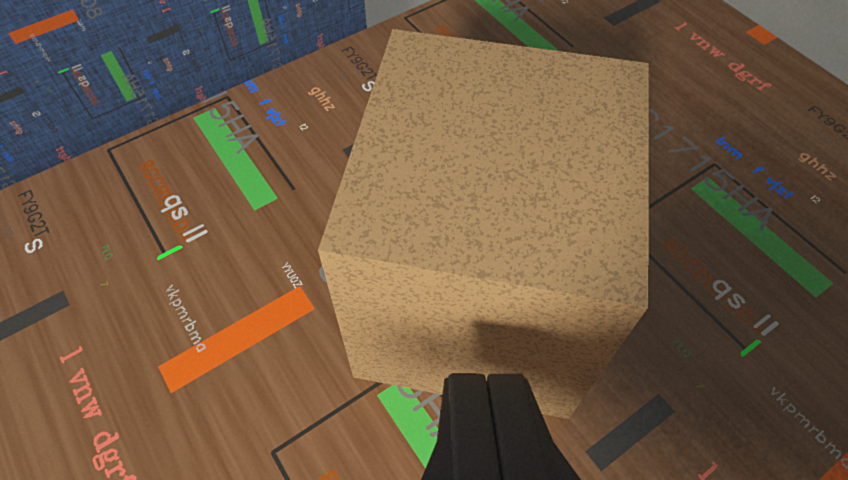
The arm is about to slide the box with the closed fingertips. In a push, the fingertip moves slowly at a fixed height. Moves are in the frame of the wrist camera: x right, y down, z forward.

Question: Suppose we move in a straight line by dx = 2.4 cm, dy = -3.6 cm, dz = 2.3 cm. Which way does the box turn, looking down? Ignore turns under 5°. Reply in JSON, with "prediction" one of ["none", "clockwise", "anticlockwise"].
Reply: {"prediction": "anticlockwise"}

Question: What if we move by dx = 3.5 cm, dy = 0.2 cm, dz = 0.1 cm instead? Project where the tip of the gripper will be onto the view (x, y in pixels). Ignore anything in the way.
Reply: [630, 422]

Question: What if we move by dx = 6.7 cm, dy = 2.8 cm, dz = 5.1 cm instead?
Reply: [680, 459]

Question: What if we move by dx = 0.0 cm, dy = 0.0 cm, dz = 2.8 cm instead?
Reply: [474, 388]
